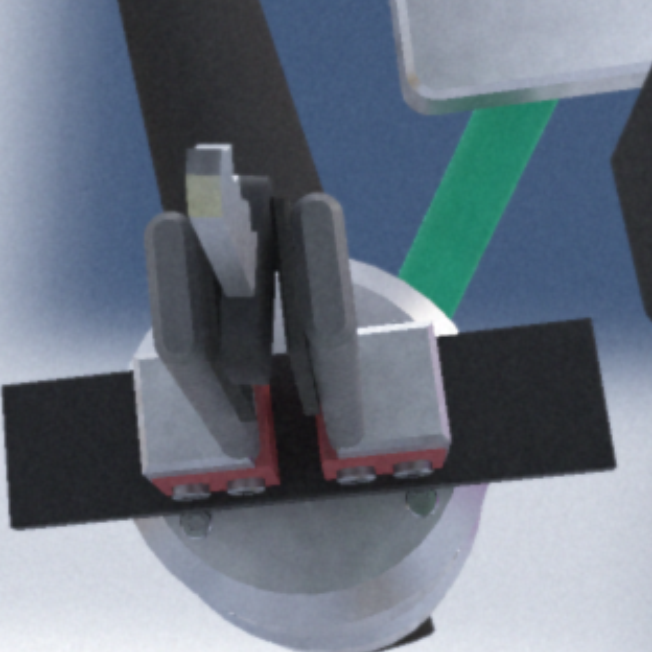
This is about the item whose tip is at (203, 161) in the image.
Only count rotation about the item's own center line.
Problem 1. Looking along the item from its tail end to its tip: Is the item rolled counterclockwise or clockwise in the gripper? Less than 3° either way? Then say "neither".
counterclockwise
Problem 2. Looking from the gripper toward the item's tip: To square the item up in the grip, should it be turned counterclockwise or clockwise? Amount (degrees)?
clockwise, 9°
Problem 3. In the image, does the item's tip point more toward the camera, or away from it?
toward
